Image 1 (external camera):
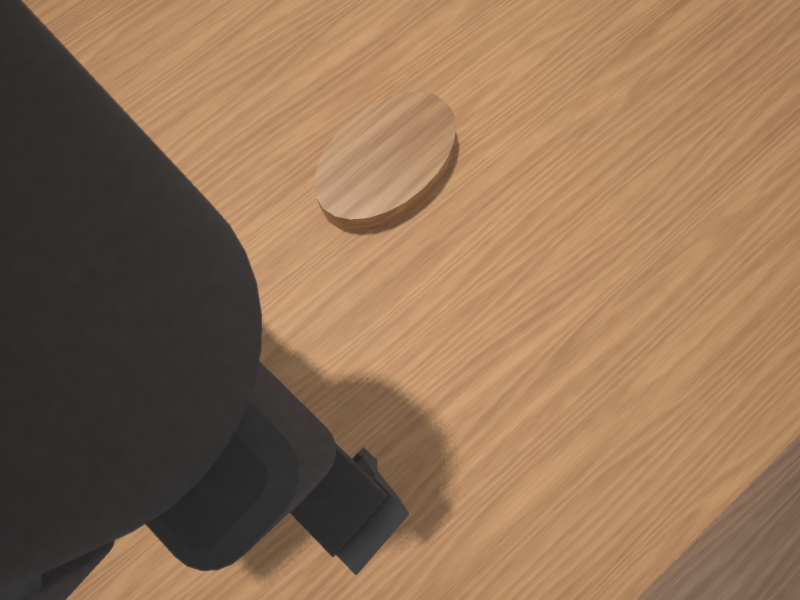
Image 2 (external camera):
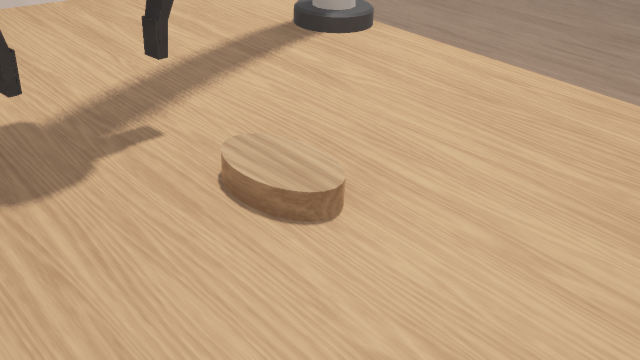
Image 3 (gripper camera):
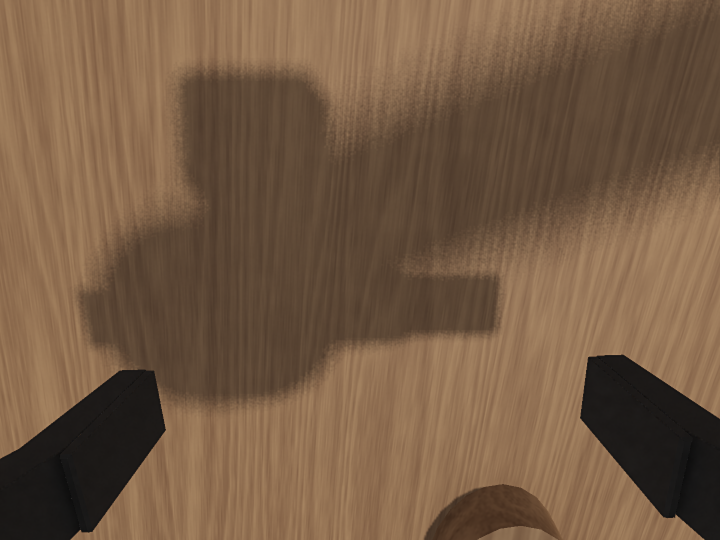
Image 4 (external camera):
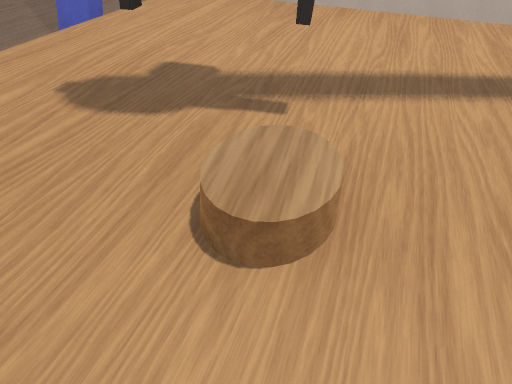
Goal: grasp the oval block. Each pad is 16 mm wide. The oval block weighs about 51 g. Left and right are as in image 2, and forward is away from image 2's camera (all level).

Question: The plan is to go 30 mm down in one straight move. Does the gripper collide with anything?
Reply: No.
